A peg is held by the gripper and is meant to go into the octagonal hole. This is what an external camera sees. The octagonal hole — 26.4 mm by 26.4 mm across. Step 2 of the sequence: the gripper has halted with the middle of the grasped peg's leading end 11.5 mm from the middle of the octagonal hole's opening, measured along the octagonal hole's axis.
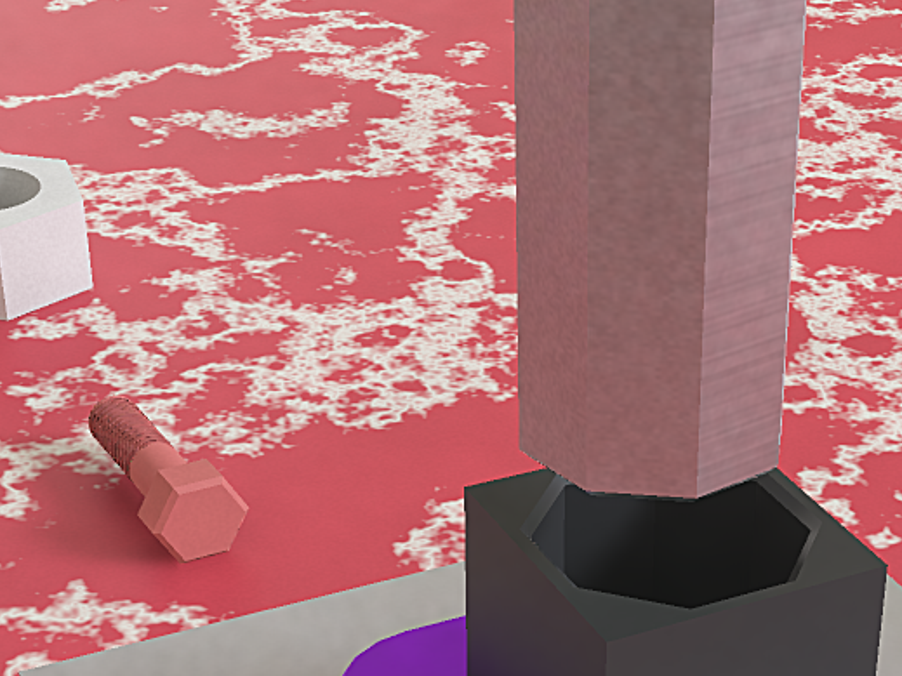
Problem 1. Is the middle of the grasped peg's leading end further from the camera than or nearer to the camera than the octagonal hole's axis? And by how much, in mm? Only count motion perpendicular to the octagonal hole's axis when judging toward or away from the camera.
nearer, 3.6 mm
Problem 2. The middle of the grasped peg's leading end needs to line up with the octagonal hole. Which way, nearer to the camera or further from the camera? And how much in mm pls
further, 3.6 mm
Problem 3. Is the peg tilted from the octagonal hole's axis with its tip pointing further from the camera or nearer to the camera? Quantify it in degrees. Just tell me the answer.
nearer, 1°
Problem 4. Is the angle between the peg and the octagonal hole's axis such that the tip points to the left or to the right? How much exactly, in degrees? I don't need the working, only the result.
right, 1°
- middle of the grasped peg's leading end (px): [652, 441]
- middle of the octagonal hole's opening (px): [672, 525]
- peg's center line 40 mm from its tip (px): [662, 35]
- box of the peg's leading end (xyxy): [532, 387, 771, 500]
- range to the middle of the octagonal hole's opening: 23.1 cm
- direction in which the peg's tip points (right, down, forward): [-0.05, 0.84, 0.54]
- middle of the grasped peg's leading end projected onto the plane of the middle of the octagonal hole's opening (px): [649, 542]
